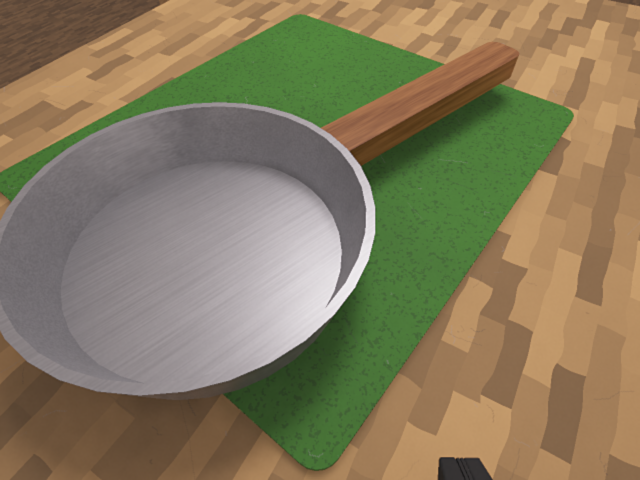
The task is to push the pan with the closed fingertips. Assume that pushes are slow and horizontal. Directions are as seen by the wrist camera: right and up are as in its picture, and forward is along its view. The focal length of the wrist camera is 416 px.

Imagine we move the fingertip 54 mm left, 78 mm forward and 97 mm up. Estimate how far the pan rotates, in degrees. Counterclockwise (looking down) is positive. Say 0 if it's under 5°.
27
